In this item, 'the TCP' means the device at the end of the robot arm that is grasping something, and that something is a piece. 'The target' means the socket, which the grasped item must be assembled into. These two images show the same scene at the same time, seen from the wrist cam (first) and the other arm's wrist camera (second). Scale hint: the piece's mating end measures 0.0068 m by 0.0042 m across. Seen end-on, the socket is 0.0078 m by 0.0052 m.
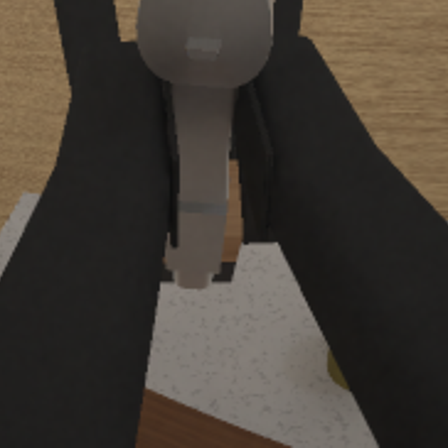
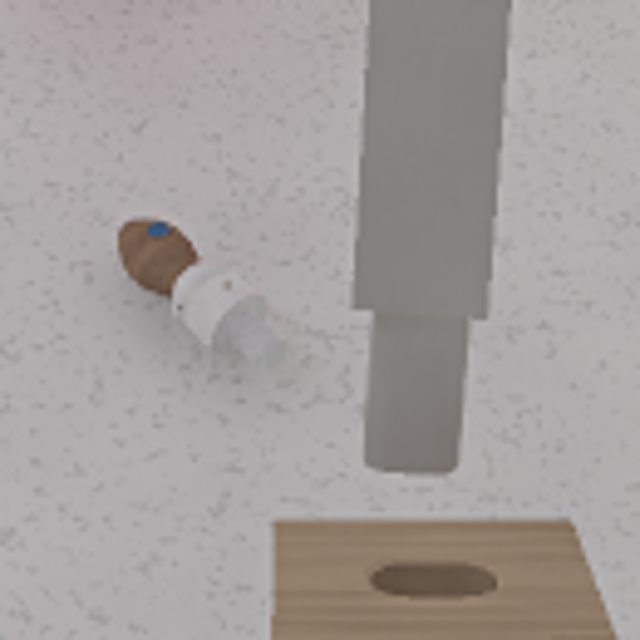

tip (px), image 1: (192, 279)
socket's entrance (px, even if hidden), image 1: (189, 197)
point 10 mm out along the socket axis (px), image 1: (192, 173)
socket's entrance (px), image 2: (434, 575)
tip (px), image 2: (410, 464)
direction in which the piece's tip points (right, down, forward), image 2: [-0.05, 0.97, 0.22]
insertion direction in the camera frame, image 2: [-0.02, 0.97, 0.24]
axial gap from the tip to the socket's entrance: 0.3 mm
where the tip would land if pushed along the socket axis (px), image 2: (410, 467)
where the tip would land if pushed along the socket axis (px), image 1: (192, 279)

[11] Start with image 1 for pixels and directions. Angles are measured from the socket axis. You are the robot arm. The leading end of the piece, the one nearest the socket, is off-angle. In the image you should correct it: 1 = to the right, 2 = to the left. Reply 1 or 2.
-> 2

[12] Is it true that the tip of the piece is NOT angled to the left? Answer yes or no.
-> yes

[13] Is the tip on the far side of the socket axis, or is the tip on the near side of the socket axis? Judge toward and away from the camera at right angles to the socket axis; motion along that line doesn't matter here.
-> near side

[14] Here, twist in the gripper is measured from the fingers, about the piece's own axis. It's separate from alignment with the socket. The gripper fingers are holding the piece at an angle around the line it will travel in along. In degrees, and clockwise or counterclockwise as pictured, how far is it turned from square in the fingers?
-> 9 degrees, clockwise

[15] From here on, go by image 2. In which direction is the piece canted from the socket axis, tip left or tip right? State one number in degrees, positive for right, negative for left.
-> -2
